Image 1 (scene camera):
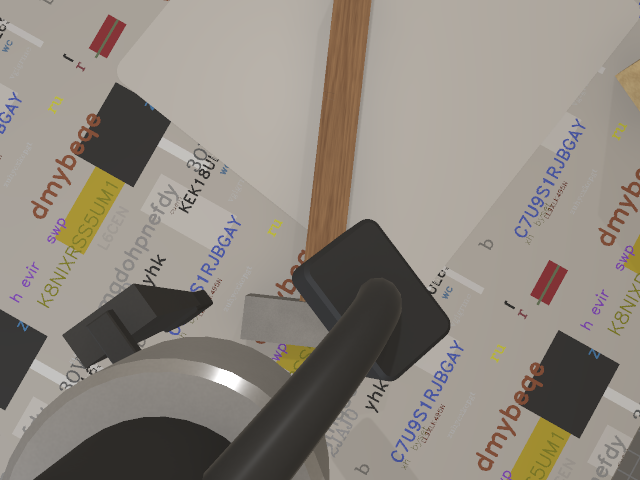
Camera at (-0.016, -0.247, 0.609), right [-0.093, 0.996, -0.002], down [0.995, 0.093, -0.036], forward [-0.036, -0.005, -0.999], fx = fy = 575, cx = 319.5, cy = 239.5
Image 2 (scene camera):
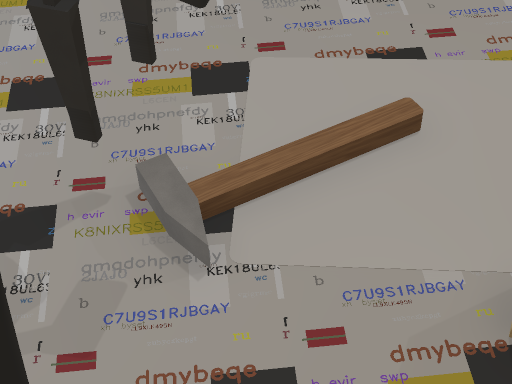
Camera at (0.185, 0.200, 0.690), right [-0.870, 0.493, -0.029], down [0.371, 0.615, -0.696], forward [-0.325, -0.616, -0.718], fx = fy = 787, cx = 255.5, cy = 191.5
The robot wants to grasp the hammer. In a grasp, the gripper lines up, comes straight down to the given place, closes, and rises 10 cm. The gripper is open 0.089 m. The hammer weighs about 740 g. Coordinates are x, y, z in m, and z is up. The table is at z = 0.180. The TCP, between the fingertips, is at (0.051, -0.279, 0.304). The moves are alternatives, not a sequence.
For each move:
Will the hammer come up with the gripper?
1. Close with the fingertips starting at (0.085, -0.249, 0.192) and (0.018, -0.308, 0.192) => No
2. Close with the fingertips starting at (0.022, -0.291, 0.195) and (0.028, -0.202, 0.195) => No
